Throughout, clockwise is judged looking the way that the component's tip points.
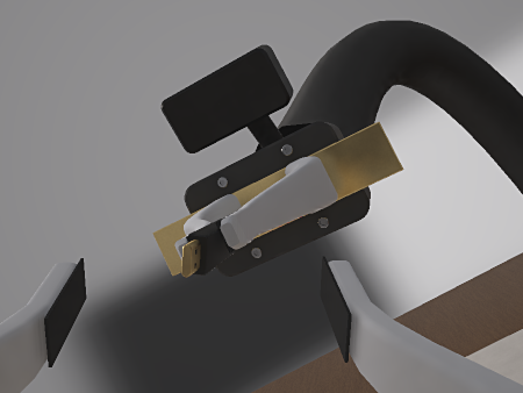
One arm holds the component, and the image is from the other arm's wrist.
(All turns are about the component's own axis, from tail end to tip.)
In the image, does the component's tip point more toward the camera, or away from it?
toward
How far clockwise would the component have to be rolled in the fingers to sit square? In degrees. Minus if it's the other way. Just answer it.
30
